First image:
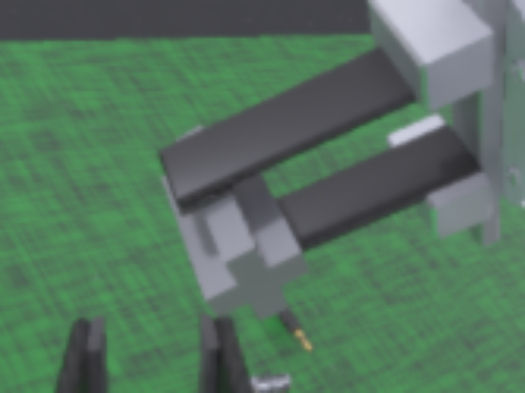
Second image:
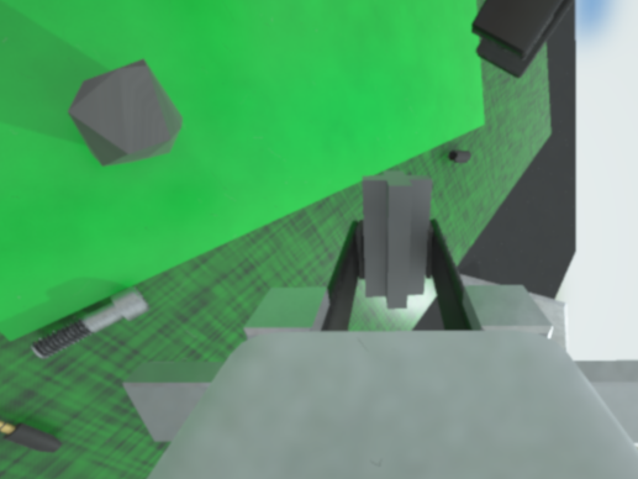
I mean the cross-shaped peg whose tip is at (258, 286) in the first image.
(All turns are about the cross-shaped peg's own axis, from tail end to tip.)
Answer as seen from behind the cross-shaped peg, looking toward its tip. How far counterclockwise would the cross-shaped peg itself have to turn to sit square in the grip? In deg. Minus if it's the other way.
6
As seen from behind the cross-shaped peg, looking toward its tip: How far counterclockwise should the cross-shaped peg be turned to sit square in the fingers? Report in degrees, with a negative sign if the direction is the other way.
6
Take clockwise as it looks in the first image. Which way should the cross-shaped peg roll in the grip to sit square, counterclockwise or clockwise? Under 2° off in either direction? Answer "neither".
Clockwise
